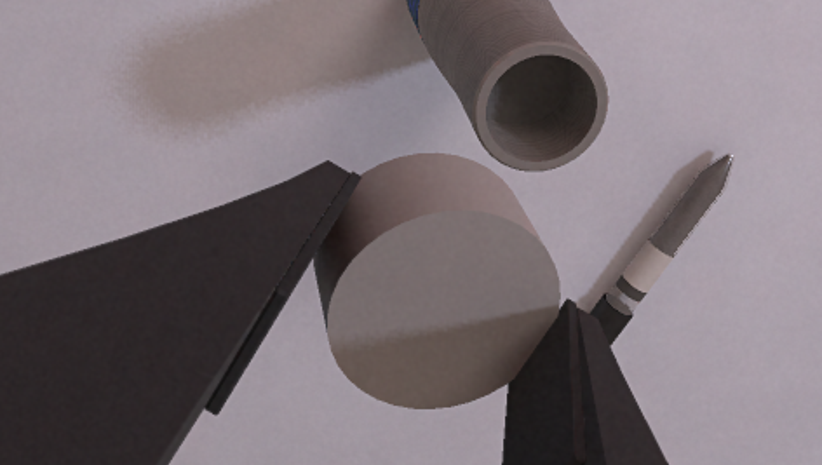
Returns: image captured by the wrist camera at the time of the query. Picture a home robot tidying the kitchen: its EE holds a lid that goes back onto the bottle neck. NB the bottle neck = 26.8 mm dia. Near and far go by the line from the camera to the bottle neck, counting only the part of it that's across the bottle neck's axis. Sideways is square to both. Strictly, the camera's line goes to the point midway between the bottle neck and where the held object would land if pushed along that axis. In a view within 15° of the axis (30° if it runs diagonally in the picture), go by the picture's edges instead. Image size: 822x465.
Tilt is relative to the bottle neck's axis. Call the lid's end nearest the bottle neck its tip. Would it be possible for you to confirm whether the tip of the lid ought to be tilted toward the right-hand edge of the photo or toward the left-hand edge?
It ought to be tilted toward the right-hand edge.
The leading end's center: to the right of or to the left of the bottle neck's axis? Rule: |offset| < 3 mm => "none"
Left
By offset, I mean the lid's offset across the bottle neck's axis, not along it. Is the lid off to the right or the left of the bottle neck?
It's off to the left.
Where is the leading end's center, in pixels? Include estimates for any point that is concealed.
(422, 249)
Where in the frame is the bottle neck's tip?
(542, 109)
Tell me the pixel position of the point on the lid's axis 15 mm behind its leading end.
(443, 304)
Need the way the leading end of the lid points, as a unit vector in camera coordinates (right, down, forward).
[-0.30, -0.47, 0.83]
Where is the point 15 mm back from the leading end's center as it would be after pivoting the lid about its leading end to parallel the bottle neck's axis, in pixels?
(438, 303)
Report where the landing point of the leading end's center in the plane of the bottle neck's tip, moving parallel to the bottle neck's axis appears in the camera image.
(388, 135)
